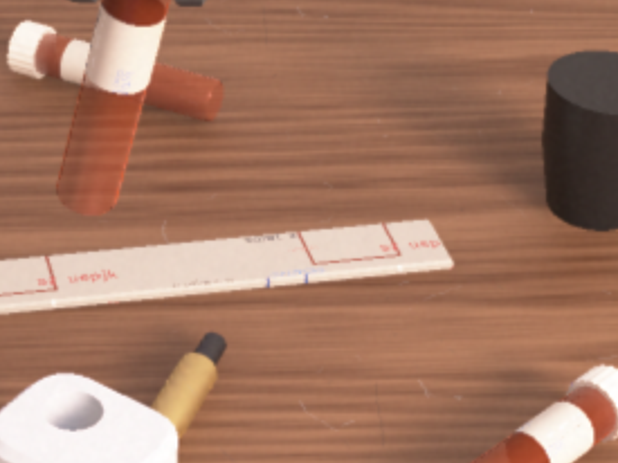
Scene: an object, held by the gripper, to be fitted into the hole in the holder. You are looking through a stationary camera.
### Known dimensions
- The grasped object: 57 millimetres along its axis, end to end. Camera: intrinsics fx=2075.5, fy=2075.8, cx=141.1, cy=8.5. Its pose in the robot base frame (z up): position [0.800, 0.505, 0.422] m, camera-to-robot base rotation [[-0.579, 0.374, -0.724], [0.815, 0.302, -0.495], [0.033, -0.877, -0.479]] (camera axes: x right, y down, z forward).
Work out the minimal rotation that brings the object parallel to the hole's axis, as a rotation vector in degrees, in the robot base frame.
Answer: [11, 2, 0]
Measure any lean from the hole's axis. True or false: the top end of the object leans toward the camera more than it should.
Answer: True
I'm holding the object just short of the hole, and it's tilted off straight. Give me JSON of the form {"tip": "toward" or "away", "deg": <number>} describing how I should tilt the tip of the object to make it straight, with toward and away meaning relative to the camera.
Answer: {"tip": "toward", "deg": 6}
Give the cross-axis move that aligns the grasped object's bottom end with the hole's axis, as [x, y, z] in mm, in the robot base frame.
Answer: [4.7, 1.8, 0.0]
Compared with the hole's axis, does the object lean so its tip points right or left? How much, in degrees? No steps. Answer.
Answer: 10 degrees left
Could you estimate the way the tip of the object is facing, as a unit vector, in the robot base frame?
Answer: [0.03, -0.20, -0.98]
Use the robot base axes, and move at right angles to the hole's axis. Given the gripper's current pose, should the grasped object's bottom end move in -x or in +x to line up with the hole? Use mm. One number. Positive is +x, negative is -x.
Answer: 5
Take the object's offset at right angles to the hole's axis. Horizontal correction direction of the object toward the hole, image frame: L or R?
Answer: L
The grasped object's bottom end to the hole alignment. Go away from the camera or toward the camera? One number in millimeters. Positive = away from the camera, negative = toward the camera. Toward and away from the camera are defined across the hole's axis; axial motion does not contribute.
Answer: -5
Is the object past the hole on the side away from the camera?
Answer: Yes
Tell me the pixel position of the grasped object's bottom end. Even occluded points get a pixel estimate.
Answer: (85, 197)
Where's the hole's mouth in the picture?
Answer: (73, 410)
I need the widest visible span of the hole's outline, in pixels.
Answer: 62
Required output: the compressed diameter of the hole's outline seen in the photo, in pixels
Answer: 40
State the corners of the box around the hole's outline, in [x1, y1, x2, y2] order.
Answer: [42, 390, 104, 431]
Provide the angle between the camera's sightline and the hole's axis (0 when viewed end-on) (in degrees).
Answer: 50
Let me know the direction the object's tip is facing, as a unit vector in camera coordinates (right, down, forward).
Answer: [-0.21, 0.81, 0.55]
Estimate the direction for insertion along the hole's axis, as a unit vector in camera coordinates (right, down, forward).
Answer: [-0.03, 0.88, 0.48]
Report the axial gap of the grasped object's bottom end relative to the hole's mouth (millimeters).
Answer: 44
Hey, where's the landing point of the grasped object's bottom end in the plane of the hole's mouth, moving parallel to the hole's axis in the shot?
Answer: (80, 394)
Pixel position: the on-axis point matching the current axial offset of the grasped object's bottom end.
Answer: (77, 212)
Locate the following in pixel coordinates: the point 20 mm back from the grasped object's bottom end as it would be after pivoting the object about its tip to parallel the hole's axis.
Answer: (87, 101)
